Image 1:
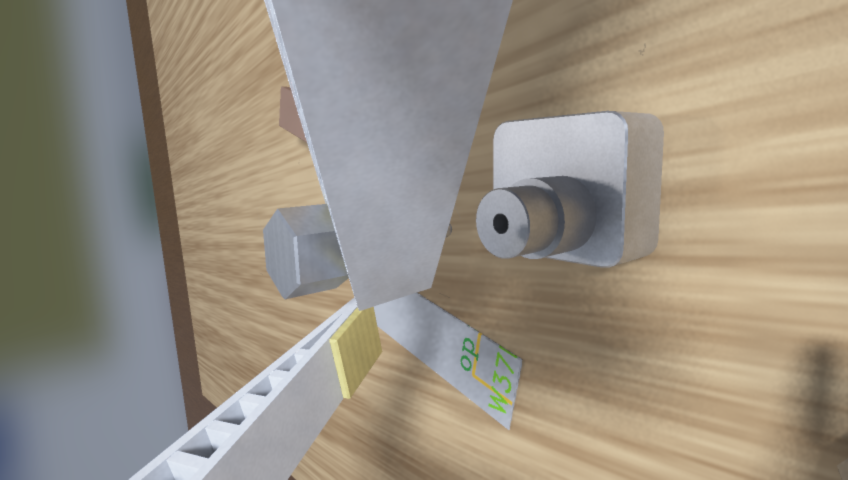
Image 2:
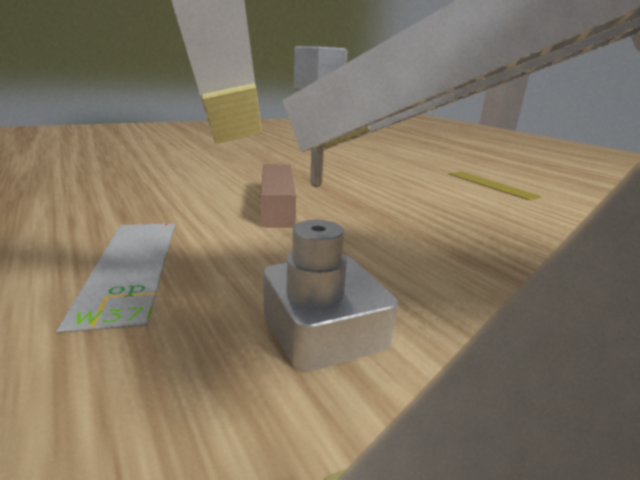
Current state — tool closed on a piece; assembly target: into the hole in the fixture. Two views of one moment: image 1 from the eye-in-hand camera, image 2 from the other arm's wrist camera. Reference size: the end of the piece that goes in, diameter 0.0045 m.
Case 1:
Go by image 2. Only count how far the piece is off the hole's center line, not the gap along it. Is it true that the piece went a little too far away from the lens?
Yes
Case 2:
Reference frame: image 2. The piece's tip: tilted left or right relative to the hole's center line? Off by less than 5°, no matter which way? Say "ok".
ok
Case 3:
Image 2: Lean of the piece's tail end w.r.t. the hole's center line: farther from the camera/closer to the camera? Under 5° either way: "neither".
neither
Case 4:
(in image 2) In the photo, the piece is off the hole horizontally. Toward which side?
The left side
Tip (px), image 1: (449, 228)
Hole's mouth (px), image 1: (500, 223)
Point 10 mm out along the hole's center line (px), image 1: (474, 227)
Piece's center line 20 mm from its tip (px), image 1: (386, 238)
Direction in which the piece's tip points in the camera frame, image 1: [0.78, -0.13, 0.62]
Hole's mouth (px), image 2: (318, 228)
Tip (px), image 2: (316, 187)
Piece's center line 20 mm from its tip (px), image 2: (318, 131)
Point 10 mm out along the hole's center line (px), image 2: (319, 203)
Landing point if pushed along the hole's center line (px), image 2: (314, 224)
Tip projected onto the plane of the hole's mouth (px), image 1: (489, 222)
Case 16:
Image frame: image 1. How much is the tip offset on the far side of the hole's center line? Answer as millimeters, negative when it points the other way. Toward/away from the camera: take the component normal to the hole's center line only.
4
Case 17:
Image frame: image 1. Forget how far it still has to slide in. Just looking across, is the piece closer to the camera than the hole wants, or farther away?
farther away
